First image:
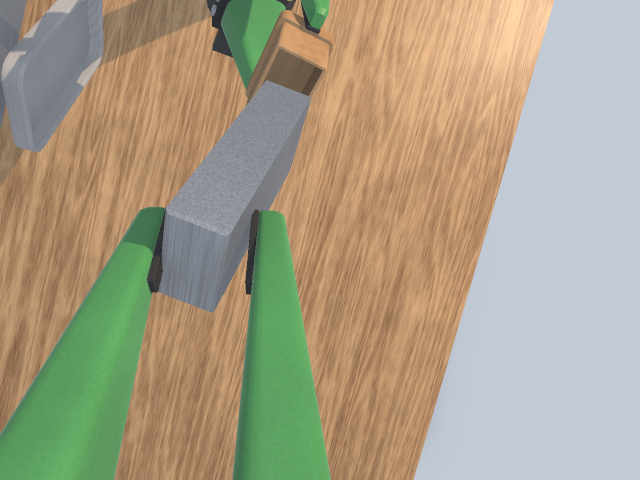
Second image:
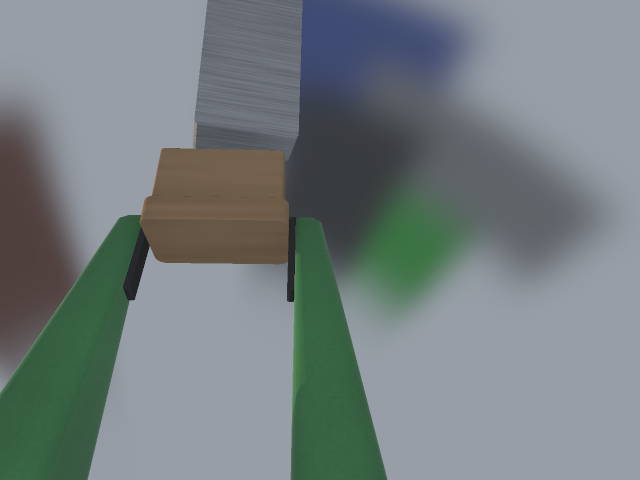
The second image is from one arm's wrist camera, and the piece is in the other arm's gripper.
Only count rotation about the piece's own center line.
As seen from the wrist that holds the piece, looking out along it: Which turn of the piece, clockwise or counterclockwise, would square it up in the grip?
Counterclockwise

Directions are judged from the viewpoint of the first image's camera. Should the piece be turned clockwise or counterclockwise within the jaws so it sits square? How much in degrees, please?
Counterclockwise, 13°

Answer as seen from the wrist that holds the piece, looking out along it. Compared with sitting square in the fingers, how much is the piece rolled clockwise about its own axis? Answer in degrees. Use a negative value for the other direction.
13

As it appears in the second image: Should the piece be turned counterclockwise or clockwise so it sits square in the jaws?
Clockwise
